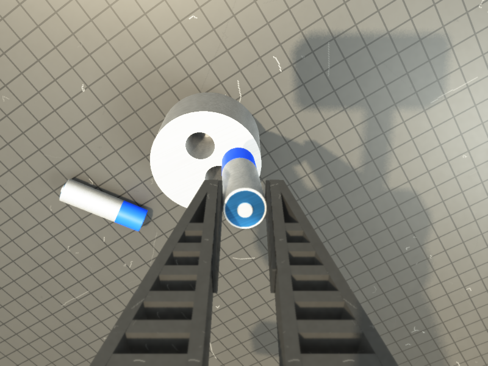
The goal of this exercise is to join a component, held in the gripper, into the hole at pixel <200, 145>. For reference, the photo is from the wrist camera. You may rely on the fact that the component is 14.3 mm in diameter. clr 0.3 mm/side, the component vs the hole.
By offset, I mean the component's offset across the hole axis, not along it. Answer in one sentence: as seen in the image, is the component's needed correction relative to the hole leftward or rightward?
Its needed correction is leftward.
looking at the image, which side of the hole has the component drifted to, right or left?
right
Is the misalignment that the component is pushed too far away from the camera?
No
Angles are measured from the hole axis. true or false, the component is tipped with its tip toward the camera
false
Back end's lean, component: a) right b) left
a
